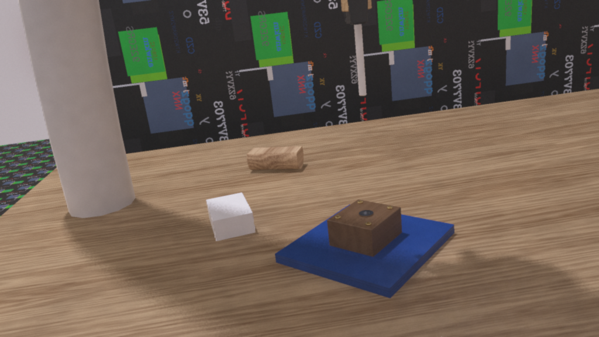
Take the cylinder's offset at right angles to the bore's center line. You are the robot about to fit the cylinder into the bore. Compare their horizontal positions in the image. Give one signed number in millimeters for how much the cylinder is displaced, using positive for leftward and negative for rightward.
-3.5 mm
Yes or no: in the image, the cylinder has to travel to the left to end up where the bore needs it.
Yes
